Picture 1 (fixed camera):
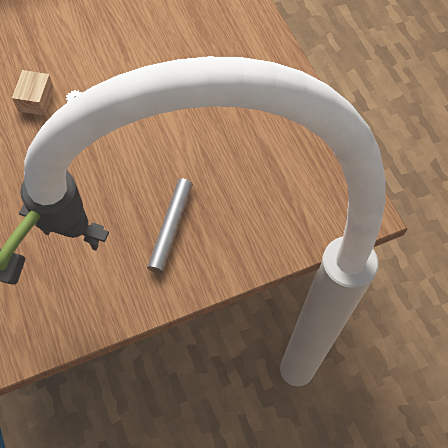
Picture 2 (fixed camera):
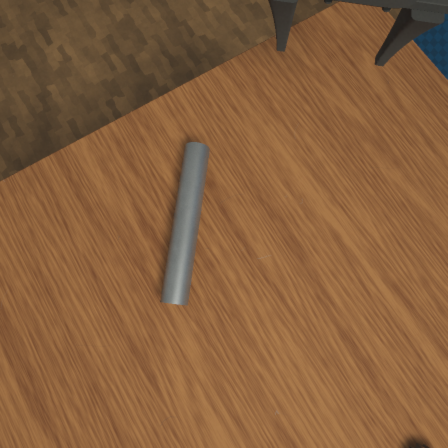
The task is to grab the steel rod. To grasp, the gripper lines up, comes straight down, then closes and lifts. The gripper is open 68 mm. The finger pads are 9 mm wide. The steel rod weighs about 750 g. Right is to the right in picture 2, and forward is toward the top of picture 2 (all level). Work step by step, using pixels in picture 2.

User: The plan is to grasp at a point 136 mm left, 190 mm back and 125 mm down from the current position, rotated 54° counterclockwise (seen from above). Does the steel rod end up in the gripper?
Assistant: Open fingertips: (140, 336) and (192, 286)
Their height above the table: 10 mm
Way in: a finger hits the steel rod at (189, 282).
Answer: No
